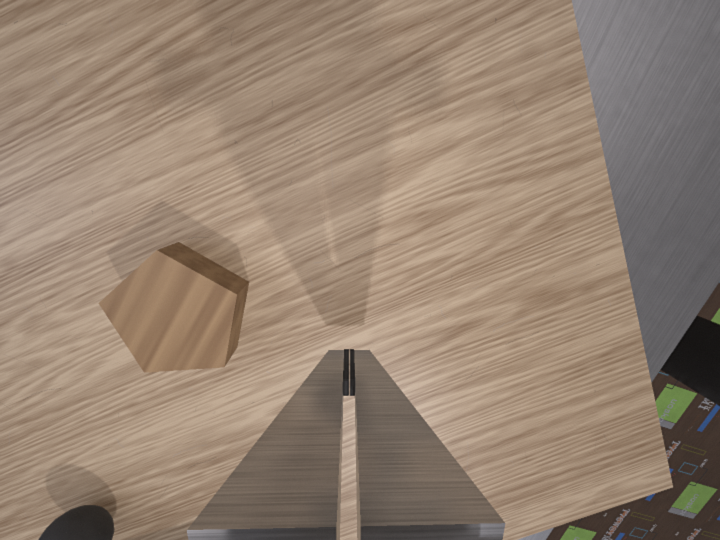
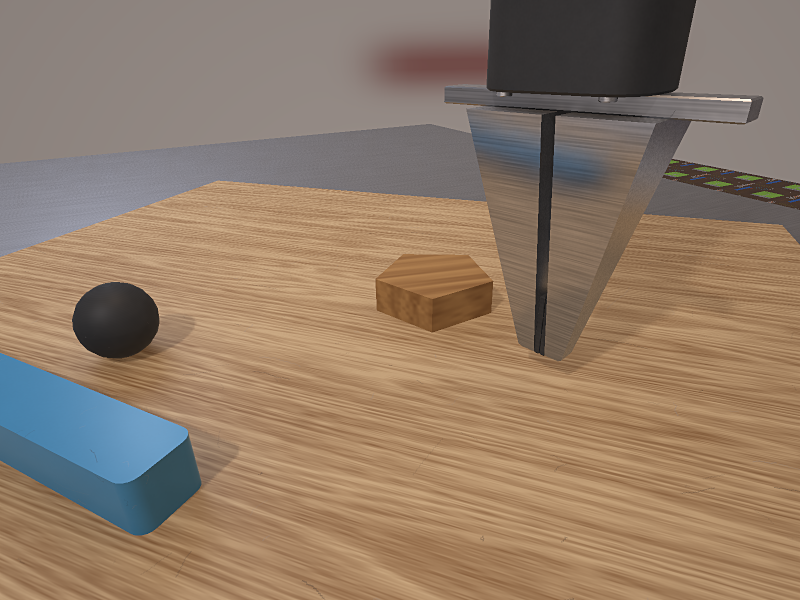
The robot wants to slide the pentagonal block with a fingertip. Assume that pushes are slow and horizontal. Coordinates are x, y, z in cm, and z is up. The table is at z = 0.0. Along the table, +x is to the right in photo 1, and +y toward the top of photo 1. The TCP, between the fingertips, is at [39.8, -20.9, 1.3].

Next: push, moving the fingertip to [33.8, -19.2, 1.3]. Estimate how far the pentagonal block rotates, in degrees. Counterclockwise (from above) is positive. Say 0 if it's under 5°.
0

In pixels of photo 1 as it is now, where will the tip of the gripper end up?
[217, 324]
